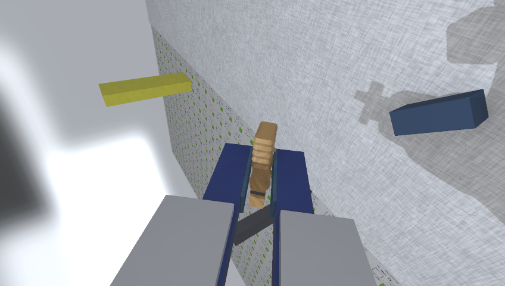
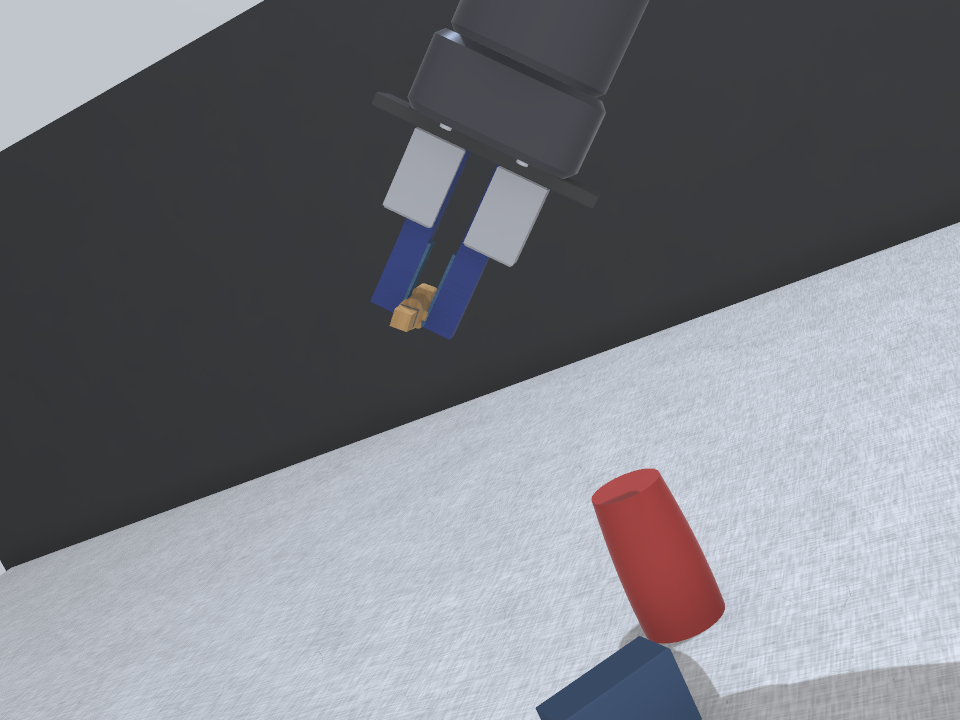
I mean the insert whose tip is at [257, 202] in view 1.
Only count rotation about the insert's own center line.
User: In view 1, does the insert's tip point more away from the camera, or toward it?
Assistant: Away
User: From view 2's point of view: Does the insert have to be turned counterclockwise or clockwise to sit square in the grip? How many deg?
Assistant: 6 deg clockwise
